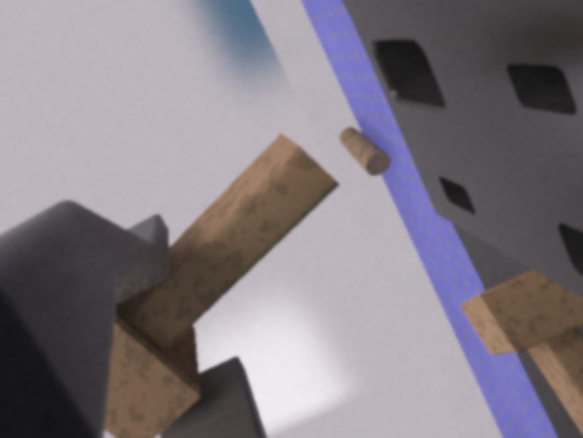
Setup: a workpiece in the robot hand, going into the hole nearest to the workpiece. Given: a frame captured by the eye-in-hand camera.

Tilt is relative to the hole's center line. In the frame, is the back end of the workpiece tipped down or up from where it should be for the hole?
down
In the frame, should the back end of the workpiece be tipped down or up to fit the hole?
up
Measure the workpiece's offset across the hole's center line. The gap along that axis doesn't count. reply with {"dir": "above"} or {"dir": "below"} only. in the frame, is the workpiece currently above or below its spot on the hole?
{"dir": "below"}
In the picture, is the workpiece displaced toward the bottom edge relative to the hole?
Yes
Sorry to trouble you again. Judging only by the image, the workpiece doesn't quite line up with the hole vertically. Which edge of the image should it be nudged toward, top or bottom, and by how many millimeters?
Top, 5.6 mm
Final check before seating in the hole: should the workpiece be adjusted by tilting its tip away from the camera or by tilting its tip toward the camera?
It should be adjusted by tilting its tip 6° away from the camera.
